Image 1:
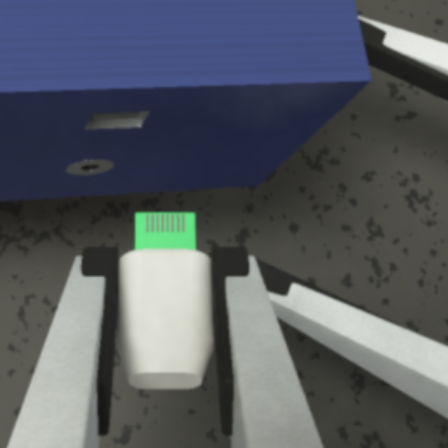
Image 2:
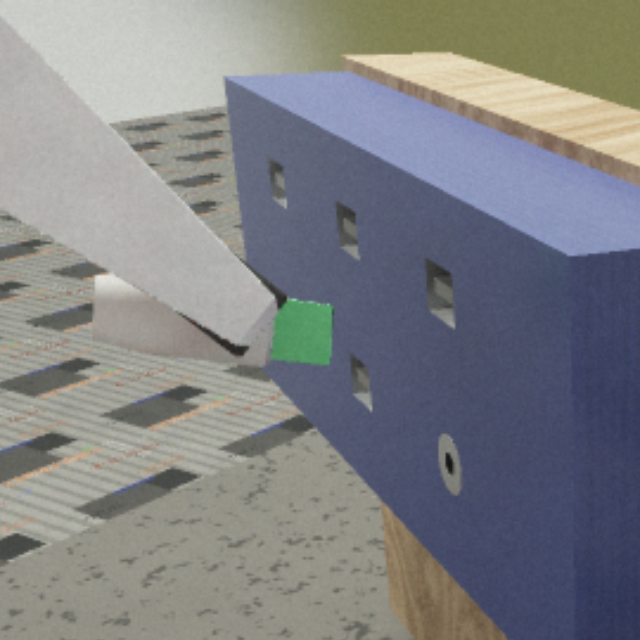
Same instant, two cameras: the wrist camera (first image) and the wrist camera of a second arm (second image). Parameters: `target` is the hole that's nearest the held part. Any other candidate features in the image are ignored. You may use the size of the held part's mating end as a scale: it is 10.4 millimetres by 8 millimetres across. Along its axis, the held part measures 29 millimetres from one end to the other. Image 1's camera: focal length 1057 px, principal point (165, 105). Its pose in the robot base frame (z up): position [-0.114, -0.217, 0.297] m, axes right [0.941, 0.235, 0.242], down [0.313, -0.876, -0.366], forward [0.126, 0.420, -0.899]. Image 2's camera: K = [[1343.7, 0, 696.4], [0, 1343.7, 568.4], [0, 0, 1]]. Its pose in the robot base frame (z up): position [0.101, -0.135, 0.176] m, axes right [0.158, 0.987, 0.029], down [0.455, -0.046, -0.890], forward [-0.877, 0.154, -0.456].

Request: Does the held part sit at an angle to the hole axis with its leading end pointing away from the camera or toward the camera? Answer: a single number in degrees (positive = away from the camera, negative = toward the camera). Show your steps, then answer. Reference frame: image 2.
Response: If it were straight, the held part would be seen about 75° from end-on
It's seen about 82° from end-on
Its rear end leans 82 - 75 = 7° away from the camera, so its leading end points toward the camera
Final answer: -7

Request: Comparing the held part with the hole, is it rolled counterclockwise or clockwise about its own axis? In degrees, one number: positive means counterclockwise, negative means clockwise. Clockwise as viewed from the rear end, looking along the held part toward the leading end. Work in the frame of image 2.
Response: 13

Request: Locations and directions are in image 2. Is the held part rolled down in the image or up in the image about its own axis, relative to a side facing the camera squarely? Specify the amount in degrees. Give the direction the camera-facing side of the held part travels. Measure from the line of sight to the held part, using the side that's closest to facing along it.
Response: 2° down

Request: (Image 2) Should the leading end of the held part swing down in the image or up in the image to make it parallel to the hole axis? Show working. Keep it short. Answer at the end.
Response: Leading end at (326, 334)
20 mm back along its center line: (170, 315)
If it were straight, that would be at (175, 354)
The difference has a component of 39.4 px up in the image
At about 7.85 px/mm, that's 39.4 / 7.85 = 5.0 mm
Its rear end leans asin(5.0 / 20) = 14° that way, so its leading end points down in the image
Final answer: up

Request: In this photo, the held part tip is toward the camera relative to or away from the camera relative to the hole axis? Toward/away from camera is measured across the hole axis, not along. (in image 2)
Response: toward
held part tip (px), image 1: (165, 222)
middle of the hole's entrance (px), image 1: (116, 120)
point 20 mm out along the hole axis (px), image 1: (129, 226)
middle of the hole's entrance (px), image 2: (439, 292)
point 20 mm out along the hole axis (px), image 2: (304, 308)
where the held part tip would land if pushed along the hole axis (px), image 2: (458, 316)
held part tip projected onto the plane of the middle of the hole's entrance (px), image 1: (151, 122)

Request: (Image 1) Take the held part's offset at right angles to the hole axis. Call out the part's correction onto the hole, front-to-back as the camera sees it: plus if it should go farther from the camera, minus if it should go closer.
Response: -3.5 mm

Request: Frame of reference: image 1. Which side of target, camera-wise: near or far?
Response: Far.
